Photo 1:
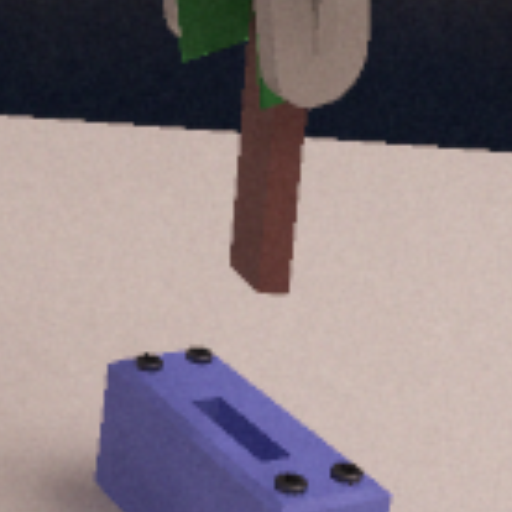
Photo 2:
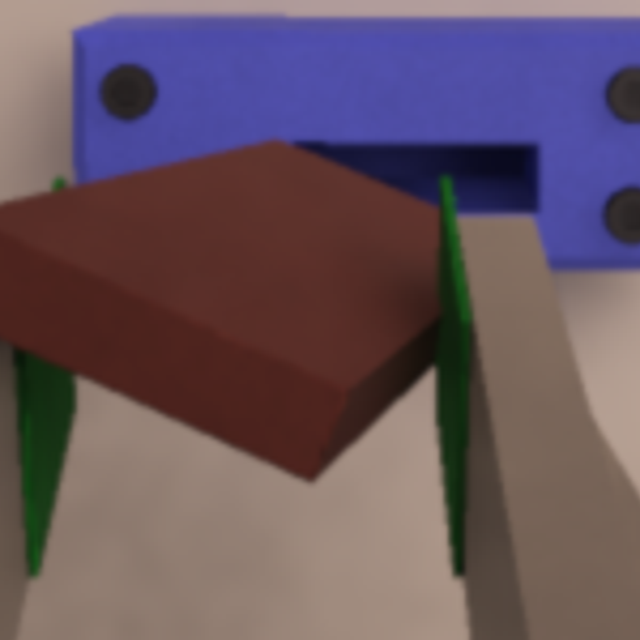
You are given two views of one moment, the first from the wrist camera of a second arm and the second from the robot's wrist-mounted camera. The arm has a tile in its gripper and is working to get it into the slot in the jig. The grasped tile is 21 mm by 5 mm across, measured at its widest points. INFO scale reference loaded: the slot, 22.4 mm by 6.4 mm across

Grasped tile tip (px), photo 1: (257, 280)
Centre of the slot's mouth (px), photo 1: (239, 428)
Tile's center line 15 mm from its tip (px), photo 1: (265, 189)
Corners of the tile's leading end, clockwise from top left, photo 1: (228, 266), (257, 267), (288, 294), (257, 294)
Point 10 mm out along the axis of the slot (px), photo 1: (248, 376)
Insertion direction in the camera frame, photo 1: [-0.06, 0.89, 0.45]
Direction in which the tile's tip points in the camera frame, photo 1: [-0.04, 0.96, 0.28]
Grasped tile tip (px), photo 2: (388, 220)
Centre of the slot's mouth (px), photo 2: (414, 177)
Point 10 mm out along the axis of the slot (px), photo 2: (414, 192)
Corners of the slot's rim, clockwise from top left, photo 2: (291, 141), (539, 143), (538, 213), (291, 211)
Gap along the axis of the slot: 27 mm
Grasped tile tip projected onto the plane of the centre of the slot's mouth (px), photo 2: (393, 175)
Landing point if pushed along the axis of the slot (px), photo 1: (234, 423)
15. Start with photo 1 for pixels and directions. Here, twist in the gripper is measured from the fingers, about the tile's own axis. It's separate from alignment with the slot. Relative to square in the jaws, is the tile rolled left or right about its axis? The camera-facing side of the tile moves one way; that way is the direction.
Left
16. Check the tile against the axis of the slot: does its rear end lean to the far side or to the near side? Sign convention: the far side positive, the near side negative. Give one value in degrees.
10
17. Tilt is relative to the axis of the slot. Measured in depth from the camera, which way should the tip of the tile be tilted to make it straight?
Away from the camera
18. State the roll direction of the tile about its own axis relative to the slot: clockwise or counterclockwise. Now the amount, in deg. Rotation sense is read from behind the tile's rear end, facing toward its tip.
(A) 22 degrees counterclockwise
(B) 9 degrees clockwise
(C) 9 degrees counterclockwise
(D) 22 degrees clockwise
D
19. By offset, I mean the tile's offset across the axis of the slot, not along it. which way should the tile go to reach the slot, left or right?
right
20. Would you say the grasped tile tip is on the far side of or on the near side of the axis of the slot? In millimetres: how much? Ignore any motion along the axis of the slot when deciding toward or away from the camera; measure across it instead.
2 mm to the far side
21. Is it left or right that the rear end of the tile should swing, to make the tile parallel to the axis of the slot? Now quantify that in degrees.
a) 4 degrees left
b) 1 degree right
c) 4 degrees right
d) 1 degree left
c
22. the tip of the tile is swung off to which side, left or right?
right
